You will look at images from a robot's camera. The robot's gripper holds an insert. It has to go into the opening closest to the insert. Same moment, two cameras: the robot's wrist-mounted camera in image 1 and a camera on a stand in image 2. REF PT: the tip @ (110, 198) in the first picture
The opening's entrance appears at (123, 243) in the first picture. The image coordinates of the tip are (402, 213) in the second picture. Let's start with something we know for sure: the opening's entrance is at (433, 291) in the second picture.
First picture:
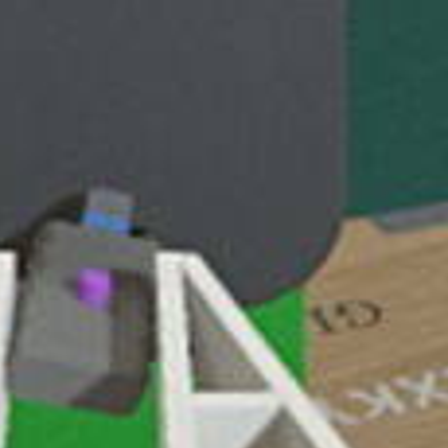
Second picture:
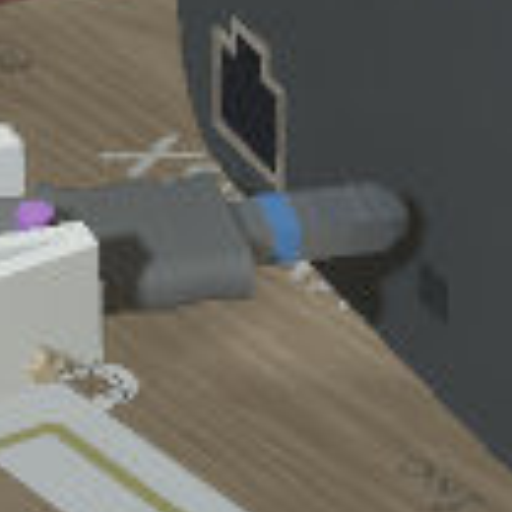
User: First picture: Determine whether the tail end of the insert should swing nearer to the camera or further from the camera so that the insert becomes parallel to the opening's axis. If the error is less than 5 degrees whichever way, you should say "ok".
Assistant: ok
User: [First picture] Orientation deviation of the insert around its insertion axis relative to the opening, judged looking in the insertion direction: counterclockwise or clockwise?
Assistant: clockwise
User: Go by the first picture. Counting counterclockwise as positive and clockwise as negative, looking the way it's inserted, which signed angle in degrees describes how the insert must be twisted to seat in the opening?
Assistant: 13°
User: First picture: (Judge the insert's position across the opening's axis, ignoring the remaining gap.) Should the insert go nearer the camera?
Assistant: No
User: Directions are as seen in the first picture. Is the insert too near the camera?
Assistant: Yes
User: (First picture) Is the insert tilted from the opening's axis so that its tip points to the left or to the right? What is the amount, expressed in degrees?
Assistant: Right, 5 degrees
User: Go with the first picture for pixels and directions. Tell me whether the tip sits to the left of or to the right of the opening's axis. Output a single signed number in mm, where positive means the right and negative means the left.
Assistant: -1.2
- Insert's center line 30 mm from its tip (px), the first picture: (83, 335)
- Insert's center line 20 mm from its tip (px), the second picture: (132, 246)
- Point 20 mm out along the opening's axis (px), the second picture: (175, 340)
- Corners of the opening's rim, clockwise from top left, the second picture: (419, 256), (448, 283), (446, 327), (418, 299)
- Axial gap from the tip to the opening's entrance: 2.1 mm
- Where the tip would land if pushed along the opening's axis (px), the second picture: (429, 208)
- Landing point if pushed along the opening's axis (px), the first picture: (110, 190)
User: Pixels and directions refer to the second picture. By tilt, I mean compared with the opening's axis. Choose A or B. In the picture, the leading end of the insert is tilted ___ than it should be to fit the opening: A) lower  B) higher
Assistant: A
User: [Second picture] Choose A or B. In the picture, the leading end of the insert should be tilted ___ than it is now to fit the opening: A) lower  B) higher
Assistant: B
